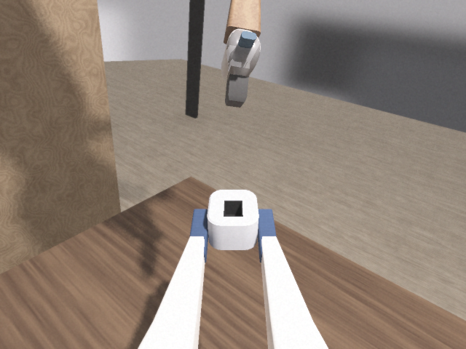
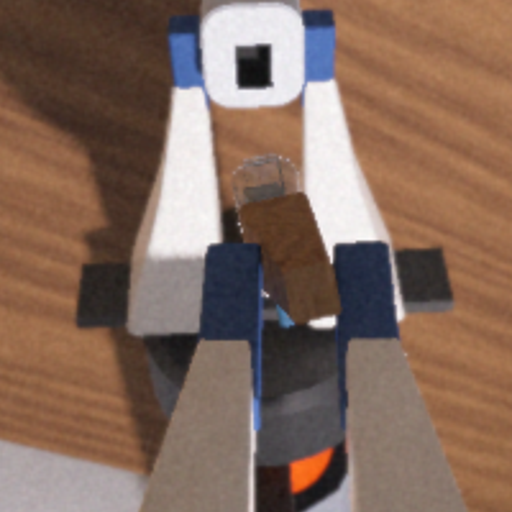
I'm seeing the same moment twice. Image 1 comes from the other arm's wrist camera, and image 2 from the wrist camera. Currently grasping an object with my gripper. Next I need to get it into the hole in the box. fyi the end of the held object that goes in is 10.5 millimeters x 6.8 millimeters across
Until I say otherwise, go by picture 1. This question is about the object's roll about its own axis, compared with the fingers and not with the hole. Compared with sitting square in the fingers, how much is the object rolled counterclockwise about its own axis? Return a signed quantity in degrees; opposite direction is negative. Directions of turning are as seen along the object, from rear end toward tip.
+10
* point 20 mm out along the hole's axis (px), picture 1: (233, 172)
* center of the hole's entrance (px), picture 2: (253, 67)
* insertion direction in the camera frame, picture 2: [-0.03, -0.58, 0.81]
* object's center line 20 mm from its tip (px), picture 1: (240, 50)

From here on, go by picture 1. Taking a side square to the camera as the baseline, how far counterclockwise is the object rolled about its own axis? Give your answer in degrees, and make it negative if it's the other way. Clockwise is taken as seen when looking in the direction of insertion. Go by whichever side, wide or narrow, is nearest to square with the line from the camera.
+8
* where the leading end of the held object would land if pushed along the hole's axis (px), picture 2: (256, 72)
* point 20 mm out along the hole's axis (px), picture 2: (256, 114)
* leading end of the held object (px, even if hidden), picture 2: (264, 209)
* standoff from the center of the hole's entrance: 51 mm
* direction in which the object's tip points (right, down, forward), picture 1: [-0.09, 1.00, 0.02]

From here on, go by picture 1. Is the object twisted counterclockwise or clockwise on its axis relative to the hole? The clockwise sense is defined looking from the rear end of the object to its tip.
counterclockwise

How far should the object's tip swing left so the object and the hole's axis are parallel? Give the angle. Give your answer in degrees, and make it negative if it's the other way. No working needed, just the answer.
-5

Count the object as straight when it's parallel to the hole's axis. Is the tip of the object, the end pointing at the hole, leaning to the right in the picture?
No
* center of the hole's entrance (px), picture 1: (233, 207)

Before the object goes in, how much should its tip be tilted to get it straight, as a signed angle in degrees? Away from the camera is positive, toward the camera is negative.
+30°

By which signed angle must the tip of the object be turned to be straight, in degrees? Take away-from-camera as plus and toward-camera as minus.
+30°
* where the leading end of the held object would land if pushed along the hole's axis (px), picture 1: (234, 210)
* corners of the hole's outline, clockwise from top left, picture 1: (225, 200), (241, 200), (242, 216), (224, 216)
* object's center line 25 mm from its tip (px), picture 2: (280, 237)

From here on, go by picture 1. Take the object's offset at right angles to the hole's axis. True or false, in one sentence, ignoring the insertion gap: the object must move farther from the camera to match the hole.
True, it must move farther from the camera.
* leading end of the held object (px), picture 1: (234, 104)
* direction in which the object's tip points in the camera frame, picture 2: [-0.10, -0.10, 0.99]

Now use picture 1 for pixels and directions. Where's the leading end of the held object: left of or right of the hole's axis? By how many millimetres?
1 mm right

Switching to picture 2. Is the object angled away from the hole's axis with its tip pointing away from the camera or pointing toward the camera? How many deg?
30° away
